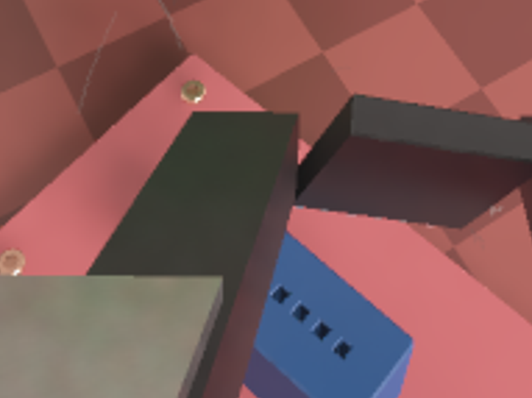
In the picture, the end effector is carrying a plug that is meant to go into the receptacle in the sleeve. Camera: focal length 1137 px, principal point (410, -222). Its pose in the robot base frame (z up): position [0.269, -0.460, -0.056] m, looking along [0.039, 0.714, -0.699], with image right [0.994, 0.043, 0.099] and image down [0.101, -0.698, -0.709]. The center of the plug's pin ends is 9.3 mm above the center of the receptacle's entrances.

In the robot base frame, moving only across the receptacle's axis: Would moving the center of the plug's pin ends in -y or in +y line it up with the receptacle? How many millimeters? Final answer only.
-y, 8.4 mm
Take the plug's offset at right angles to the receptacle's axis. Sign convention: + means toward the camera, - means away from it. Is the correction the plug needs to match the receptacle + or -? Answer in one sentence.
The correction is +.
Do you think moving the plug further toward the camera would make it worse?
No
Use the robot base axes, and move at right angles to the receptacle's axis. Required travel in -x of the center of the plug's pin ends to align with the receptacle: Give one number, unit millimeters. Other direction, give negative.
8.3
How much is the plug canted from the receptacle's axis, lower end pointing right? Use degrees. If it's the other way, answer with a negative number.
-13
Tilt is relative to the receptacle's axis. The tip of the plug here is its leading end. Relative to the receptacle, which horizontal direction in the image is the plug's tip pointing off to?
Left
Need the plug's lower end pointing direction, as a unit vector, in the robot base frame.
[-0.22, 0.15, -0.96]
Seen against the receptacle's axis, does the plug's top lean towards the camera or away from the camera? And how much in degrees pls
towards, 8°
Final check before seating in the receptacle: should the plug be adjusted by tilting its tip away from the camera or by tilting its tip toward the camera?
It should be adjusted by tilting its tip 8° toward the camera.
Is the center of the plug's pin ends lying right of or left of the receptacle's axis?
right
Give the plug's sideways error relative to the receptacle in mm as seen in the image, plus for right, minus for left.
+8.1 mm
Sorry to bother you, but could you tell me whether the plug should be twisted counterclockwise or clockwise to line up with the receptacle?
Clockwise
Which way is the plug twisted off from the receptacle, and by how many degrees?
Counterclockwise, 37°
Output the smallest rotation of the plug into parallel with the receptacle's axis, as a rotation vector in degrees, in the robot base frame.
[-9, -13, 0]
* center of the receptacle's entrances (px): (290, 302)
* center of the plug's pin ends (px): (364, 213)
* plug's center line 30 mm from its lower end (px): (440, 140)
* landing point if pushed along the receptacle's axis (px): (359, 243)
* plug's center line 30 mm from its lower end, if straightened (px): (383, 93)
